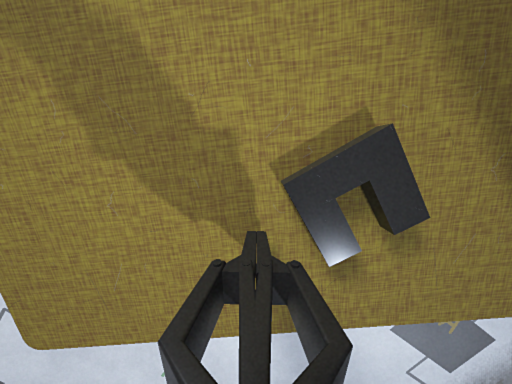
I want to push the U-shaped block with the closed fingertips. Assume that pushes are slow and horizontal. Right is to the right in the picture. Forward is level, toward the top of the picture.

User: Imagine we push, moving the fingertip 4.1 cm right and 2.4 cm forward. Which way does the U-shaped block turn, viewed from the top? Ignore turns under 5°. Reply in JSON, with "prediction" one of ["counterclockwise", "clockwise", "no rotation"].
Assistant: {"prediction": "no rotation"}

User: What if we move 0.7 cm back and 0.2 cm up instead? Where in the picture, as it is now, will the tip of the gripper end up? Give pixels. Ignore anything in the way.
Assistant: (256, 254)
